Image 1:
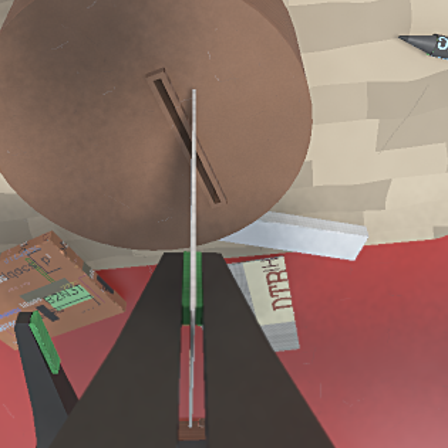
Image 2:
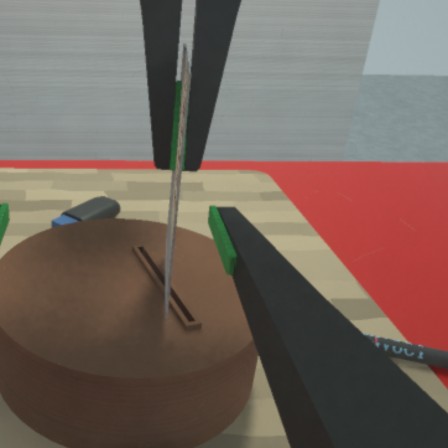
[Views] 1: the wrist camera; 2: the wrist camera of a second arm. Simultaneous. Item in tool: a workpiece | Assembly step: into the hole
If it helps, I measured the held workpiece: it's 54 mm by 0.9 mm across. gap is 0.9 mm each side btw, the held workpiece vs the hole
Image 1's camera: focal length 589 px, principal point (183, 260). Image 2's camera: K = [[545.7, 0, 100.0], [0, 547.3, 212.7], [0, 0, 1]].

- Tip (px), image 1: (192, 158)
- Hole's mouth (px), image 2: (163, 280)
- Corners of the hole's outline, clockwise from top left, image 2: (137, 247), (142, 246), (195, 320), (189, 322)
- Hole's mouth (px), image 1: (190, 147)
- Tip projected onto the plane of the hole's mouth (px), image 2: (165, 283)
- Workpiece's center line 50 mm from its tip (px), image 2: (177, 159)
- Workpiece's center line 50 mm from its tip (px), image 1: (192, 267)
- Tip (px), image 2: (166, 277)
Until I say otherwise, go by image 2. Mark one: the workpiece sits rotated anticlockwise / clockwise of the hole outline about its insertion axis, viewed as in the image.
clockwise
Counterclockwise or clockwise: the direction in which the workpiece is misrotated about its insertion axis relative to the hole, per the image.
clockwise
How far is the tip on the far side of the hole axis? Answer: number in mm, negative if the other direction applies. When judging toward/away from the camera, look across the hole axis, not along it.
-2.6
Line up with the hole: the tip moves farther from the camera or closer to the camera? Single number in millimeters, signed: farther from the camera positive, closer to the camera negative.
+2.6
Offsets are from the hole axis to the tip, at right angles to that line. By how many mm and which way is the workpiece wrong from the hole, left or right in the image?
1.1 mm right
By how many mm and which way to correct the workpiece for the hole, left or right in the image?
1.1 mm left
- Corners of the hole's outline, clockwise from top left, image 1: (153, 81), (160, 78), (221, 202), (214, 204)
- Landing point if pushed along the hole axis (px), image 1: (192, 153)
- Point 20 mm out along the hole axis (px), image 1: (189, 185)
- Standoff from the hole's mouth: 3.1 mm
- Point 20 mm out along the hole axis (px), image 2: (167, 236)
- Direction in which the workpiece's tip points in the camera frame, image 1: [0.01, -0.74, 0.67]
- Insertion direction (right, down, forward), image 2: [-0.03, 0.90, 0.44]
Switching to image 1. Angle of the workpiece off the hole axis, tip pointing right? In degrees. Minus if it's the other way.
0
